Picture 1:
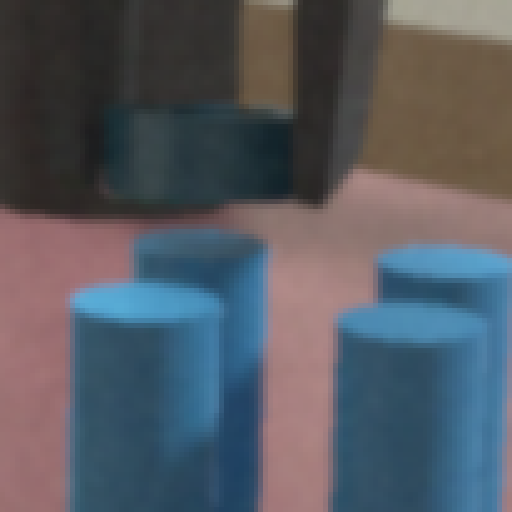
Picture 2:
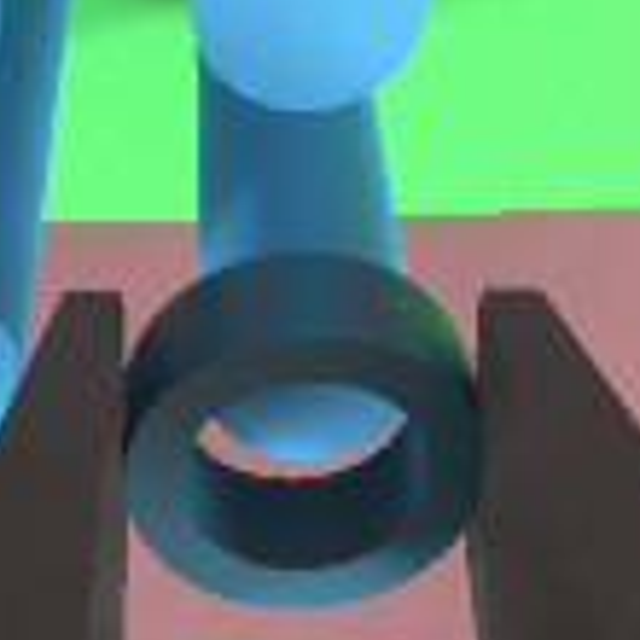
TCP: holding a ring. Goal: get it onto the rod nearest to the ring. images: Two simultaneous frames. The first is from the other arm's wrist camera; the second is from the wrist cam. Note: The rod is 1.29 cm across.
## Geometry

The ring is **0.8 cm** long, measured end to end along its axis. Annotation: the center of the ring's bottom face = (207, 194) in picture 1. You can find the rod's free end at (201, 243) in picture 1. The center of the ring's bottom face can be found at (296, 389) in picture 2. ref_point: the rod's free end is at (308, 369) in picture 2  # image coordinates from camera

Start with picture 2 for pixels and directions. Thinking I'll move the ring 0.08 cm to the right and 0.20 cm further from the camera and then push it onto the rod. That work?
Not yet. Swing the ring's back end 6.8 degrees nearer to the camera, pivoting on its leading end. Then make that move, and guide it straight on.
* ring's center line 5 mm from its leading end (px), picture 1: (208, 140)
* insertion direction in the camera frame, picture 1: [-0.04, 0.96, 0.27]
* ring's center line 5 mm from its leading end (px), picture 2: (302, 446)
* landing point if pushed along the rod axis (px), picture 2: (293, 342)
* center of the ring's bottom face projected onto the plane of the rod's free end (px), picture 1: (206, 249)
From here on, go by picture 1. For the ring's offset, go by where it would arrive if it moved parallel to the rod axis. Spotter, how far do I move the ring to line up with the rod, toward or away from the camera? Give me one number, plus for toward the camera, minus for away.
-2.0 mm
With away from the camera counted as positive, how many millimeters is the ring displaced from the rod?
-2.0 mm
